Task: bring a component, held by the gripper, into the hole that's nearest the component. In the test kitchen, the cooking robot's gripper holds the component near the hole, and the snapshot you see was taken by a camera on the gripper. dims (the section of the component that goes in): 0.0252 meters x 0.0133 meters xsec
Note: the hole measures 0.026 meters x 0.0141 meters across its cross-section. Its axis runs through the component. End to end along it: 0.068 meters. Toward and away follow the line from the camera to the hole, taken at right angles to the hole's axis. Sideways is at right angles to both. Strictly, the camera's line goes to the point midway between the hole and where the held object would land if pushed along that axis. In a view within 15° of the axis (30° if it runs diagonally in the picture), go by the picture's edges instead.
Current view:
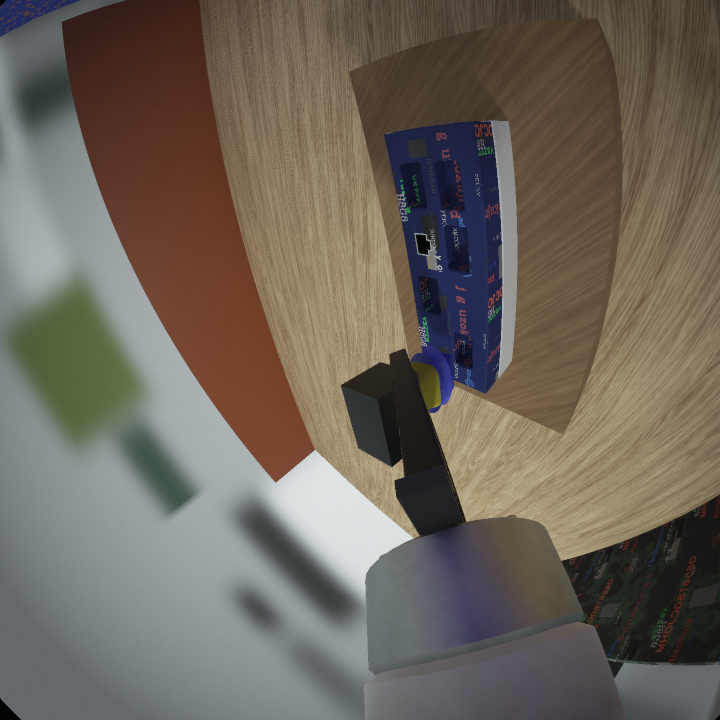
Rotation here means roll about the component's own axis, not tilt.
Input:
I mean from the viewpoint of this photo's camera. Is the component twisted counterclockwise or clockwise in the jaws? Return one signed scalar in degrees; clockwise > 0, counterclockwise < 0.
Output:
5
